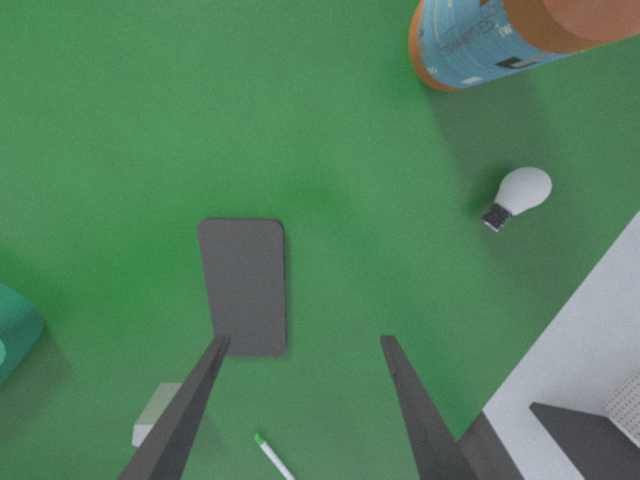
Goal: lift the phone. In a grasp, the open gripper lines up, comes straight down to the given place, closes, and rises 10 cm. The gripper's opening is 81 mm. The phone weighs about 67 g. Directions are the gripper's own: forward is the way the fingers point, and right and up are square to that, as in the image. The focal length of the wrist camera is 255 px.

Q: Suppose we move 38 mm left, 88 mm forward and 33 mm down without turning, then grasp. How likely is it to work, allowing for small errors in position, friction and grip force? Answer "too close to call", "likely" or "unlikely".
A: unlikely
